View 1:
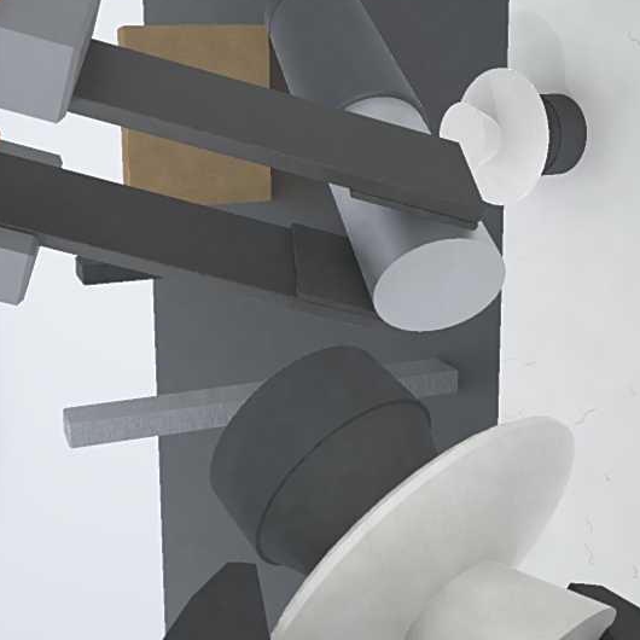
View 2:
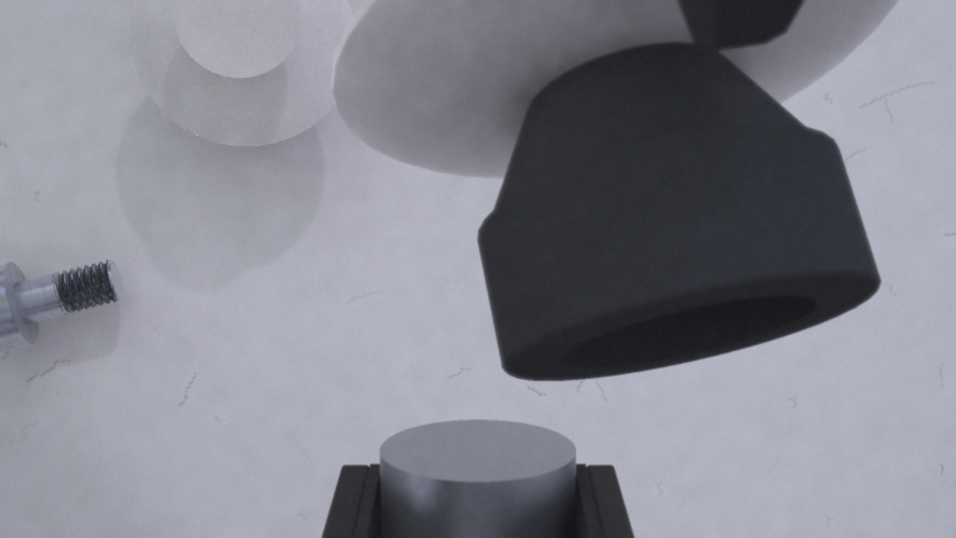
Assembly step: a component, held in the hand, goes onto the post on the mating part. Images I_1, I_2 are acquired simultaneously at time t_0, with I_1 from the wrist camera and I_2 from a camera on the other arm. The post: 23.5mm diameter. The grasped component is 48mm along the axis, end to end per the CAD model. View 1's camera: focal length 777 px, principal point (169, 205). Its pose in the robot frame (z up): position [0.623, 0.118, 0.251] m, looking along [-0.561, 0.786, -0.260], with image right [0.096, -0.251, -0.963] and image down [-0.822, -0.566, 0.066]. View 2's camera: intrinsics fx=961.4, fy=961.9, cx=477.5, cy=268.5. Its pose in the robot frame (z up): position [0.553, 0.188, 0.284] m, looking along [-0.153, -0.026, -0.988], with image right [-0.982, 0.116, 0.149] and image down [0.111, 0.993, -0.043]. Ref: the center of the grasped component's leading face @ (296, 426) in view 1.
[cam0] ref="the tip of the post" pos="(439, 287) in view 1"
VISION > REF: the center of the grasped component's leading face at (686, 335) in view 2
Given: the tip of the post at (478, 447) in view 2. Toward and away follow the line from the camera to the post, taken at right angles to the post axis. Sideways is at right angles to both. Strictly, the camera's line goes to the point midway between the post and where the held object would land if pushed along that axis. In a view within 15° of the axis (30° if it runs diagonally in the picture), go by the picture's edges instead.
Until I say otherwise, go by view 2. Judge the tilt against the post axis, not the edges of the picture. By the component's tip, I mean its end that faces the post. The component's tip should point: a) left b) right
a
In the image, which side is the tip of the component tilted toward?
Right
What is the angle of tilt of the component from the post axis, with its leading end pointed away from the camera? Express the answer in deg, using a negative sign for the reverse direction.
-23
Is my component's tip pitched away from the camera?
No.
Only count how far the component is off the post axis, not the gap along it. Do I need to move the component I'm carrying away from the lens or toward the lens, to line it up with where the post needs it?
I need to move it away from the lens.
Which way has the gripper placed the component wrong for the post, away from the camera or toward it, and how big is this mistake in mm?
Toward the camera, 22 mm.
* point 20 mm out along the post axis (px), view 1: (481, 378)
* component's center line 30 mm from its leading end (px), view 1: (426, 576)
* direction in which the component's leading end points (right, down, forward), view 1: [-0.50, -0.50, 0.71]
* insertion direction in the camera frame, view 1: [-0.07, -0.64, 0.76]
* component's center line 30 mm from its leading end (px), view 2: (615, 51)
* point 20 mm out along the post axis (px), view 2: (478, 282)
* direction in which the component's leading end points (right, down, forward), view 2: [0.18, 0.94, -0.28]
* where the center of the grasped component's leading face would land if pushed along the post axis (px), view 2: (681, 526)
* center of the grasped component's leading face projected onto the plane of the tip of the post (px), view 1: (276, 341)
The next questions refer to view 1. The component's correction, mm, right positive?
31 mm
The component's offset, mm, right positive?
-31 mm
